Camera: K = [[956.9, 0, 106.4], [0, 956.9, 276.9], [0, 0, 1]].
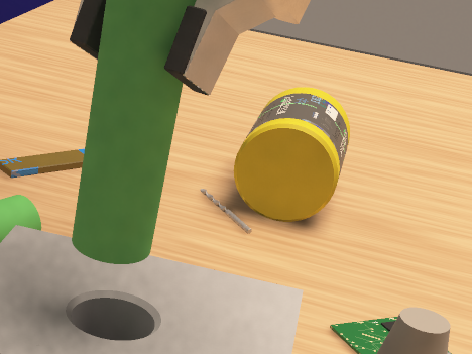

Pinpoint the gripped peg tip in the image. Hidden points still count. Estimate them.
(111, 244)
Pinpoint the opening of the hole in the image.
(113, 314)
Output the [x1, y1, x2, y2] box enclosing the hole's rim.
[71, 293, 155, 337]
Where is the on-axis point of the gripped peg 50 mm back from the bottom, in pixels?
(134, 107)
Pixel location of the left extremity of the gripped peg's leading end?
(71, 237)
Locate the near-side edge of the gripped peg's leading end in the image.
(108, 263)
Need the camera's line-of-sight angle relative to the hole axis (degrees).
60°
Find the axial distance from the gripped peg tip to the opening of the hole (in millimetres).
26.9 mm
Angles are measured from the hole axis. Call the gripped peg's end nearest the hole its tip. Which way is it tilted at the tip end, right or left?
left
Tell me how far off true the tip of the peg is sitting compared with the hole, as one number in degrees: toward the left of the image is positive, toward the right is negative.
2°
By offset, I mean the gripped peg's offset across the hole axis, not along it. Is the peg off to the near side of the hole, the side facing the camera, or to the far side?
far
